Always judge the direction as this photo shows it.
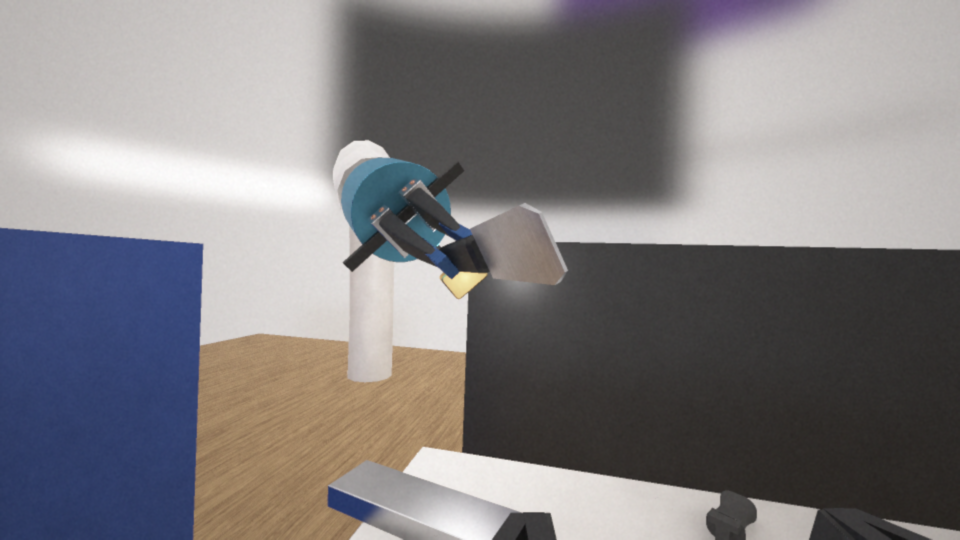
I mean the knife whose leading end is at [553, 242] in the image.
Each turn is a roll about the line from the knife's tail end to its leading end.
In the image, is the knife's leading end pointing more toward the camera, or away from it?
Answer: Toward
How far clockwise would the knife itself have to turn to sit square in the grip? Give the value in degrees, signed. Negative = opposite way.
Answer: -17
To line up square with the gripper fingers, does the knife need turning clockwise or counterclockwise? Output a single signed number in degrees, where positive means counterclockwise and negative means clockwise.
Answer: 17
